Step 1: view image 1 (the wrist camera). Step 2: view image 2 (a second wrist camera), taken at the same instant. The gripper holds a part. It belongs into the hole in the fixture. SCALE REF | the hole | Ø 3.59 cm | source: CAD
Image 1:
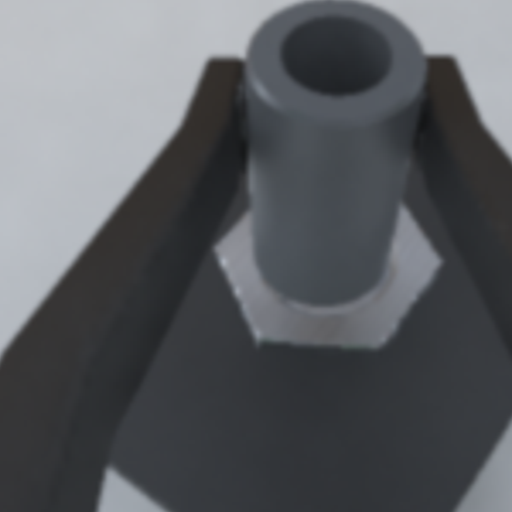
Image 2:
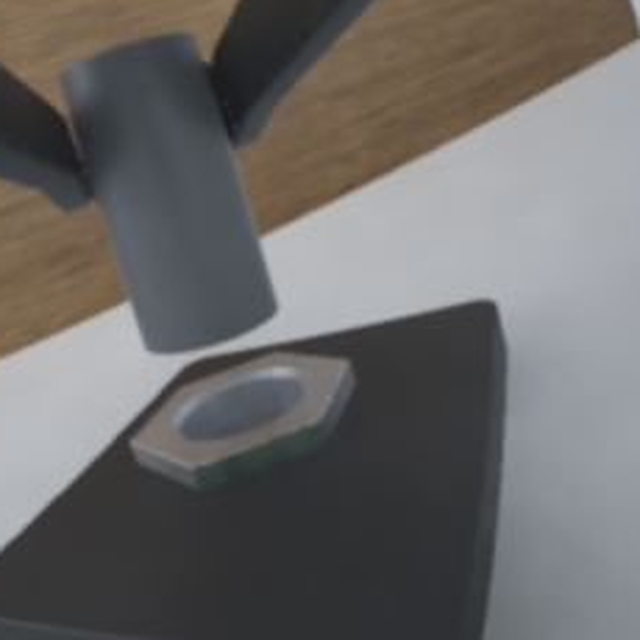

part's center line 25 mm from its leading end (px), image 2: (180, 227)
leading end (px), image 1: (321, 247)
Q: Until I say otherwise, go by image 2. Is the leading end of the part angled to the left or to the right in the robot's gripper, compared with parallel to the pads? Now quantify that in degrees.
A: 3 degrees left
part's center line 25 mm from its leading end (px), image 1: (326, 188)
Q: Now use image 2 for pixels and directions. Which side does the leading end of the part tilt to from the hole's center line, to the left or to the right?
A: left
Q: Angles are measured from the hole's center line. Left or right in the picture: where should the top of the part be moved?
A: Left
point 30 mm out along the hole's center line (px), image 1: (326, 195)
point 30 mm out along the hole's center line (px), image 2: (202, 302)
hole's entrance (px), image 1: (327, 255)
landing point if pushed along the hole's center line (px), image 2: (246, 421)
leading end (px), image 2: (211, 325)
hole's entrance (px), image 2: (239, 402)
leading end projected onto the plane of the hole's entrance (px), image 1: (323, 298)
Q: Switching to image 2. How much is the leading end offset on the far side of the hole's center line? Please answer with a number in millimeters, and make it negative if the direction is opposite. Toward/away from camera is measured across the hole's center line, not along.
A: -13.9
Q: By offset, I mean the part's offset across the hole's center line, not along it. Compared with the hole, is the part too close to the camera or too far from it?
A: Too close
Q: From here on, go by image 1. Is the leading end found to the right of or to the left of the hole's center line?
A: left
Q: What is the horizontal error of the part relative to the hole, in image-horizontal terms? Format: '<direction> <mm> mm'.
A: left 1.4 mm
